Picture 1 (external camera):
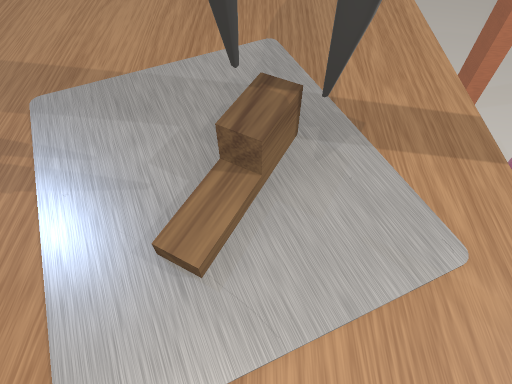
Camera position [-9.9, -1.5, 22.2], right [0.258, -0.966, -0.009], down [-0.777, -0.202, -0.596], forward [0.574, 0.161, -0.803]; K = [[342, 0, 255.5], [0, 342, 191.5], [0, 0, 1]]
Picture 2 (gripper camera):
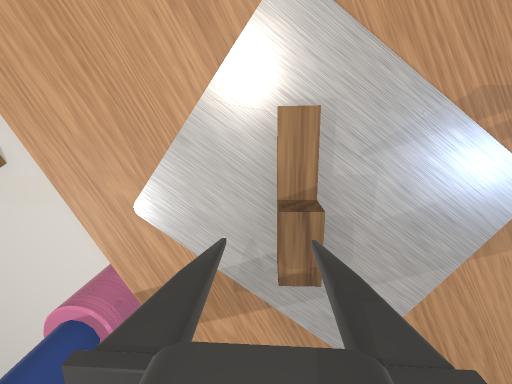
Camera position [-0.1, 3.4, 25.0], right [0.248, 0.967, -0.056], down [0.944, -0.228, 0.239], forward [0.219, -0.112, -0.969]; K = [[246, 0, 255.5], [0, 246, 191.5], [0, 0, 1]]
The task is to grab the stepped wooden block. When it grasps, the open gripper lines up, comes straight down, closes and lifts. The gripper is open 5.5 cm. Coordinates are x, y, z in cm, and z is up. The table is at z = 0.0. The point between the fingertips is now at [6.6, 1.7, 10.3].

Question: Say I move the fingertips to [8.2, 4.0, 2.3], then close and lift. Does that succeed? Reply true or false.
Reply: true

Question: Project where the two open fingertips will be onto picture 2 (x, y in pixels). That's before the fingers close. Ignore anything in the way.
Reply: [267, 214] and [324, 215]
